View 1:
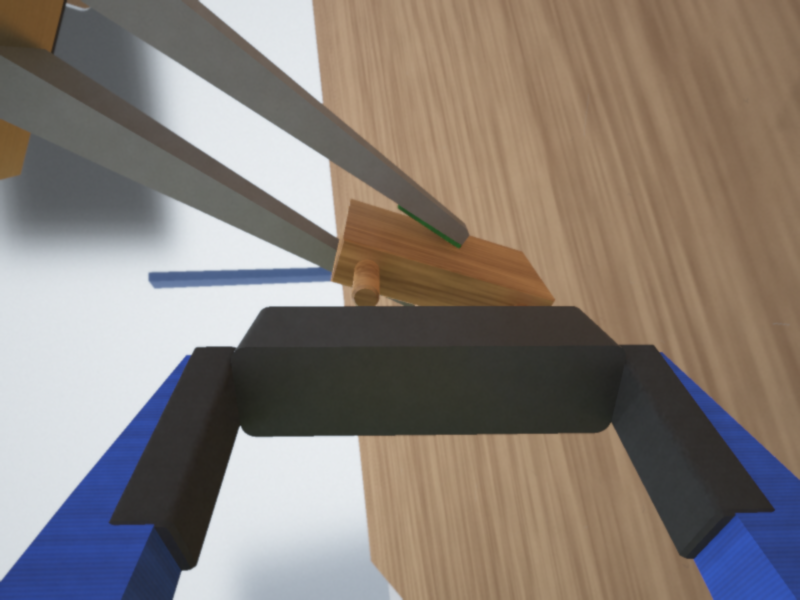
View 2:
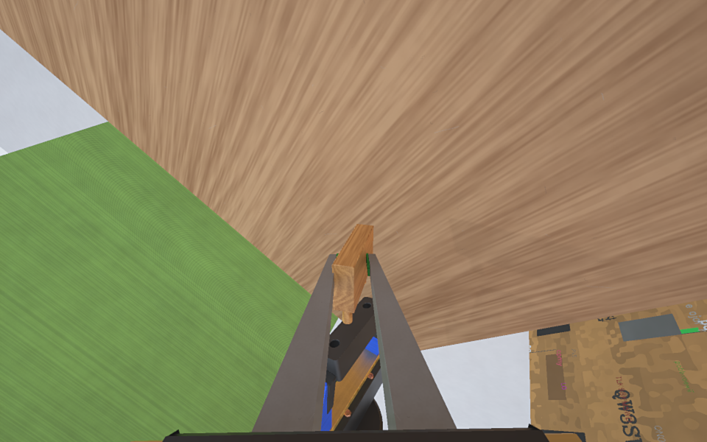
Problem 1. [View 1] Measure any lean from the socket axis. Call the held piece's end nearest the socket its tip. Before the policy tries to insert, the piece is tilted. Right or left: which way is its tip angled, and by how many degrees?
Left, 2 degrees
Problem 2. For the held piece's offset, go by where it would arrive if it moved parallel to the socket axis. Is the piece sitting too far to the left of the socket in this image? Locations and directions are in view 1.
No
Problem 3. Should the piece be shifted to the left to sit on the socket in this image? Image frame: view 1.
Yes
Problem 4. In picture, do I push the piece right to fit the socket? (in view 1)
No
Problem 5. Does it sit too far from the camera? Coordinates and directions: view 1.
Yes.
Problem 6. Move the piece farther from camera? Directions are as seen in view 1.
No
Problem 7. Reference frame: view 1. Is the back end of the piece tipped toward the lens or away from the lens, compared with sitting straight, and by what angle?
Toward the lens, 8°
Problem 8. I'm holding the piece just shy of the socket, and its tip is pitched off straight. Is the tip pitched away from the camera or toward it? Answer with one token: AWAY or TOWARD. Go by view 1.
AWAY
